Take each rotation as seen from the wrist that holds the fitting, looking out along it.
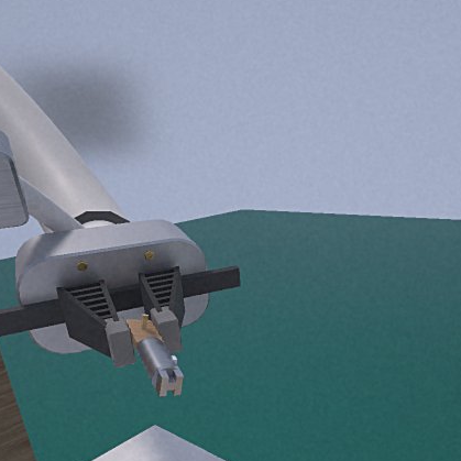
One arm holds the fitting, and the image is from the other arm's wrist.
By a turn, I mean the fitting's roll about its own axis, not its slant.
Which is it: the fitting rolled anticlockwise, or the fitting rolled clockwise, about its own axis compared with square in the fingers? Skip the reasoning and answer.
Anticlockwise

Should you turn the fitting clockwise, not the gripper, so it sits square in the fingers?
Yes
